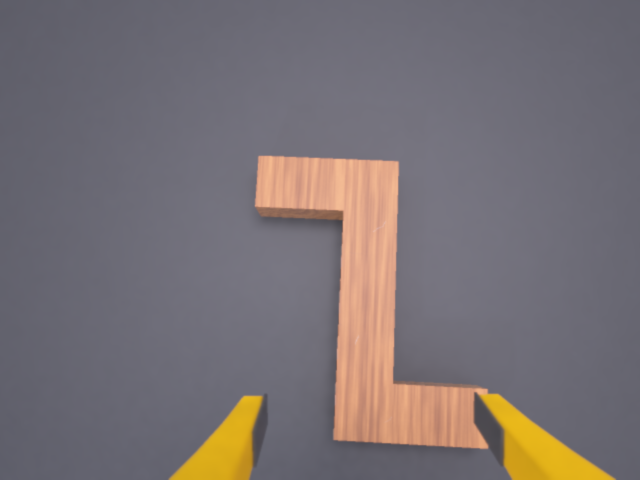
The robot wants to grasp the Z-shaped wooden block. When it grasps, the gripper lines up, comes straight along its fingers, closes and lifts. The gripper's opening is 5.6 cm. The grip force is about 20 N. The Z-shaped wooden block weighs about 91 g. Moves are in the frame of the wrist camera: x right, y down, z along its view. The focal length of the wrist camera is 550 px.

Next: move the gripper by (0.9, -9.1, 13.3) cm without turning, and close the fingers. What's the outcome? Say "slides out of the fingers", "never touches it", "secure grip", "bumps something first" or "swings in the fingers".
never touches it

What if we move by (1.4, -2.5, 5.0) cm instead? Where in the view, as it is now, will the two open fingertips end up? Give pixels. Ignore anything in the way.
(318, 298) and (472, 296)

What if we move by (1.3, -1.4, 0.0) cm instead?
(313, 358) and (519, 356)
